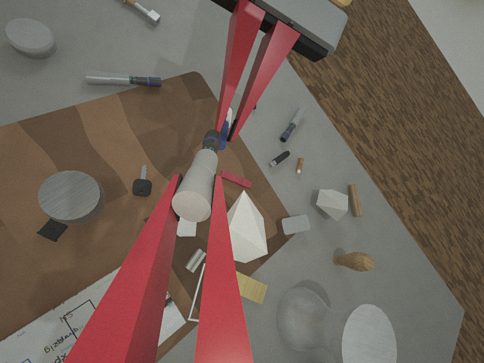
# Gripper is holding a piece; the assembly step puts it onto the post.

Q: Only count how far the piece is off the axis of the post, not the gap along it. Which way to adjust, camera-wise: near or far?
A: Far.

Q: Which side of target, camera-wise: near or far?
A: Near.

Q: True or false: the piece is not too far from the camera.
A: True

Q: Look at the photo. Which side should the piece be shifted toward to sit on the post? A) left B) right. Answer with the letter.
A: B

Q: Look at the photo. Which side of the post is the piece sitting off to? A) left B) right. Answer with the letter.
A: A
